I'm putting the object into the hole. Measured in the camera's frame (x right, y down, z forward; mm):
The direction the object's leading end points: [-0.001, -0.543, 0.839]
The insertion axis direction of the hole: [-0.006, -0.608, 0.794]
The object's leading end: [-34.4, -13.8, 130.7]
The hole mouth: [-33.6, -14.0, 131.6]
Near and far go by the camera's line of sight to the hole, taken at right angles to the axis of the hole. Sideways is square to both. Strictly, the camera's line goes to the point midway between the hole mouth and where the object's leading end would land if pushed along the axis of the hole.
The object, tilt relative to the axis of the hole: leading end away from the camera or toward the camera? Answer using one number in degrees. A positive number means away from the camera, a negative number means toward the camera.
+4.0
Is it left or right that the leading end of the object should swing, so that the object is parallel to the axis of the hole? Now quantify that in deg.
left, 2.2°
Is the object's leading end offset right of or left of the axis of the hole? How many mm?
left, 0.9 mm
